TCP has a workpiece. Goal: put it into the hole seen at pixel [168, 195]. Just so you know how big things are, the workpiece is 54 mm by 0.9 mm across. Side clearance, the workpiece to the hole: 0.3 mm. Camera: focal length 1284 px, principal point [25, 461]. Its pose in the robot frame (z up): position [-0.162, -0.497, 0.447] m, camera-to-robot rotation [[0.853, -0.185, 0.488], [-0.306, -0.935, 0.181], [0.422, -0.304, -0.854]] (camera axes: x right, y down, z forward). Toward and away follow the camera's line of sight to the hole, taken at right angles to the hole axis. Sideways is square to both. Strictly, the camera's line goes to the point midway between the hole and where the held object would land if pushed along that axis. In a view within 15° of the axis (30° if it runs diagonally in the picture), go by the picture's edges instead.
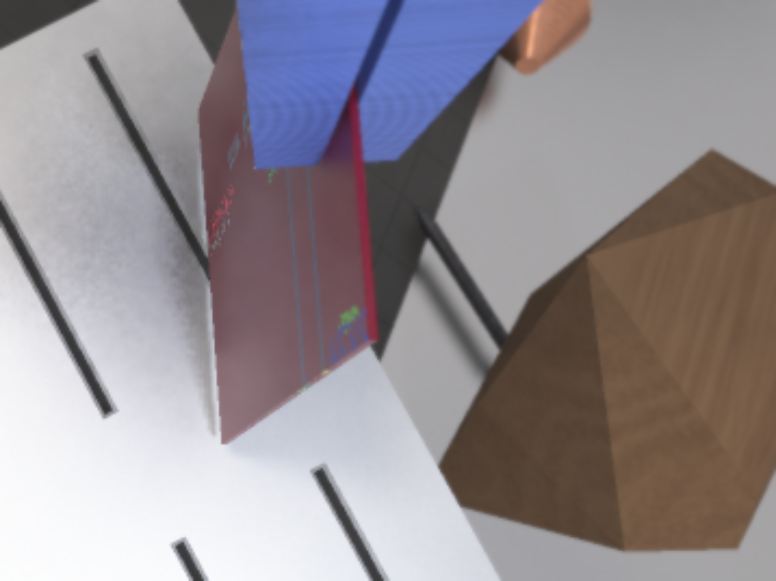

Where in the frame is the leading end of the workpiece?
[212, 275]
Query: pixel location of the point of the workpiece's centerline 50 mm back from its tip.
[273, 175]
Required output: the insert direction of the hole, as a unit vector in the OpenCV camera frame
[0.00, 0.10, 1.00]
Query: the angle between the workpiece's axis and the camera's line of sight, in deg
16 deg
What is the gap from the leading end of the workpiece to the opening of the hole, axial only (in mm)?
7.7 mm
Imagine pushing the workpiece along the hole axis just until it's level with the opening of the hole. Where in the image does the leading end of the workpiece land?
[205, 286]
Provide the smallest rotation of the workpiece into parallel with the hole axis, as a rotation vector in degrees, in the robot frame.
[0, 0, 0]
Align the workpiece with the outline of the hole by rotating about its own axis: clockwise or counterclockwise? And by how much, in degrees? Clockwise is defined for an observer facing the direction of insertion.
counterclockwise, 24 deg
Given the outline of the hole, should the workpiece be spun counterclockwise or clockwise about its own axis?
counterclockwise
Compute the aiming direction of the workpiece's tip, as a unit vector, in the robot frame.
[0.47, 0.09, -0.88]
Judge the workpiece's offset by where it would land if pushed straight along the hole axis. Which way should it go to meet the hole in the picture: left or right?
Left
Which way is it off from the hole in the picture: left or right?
Right
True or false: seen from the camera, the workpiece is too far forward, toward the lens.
True
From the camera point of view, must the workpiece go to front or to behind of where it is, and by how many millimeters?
To behind, 11.4 mm
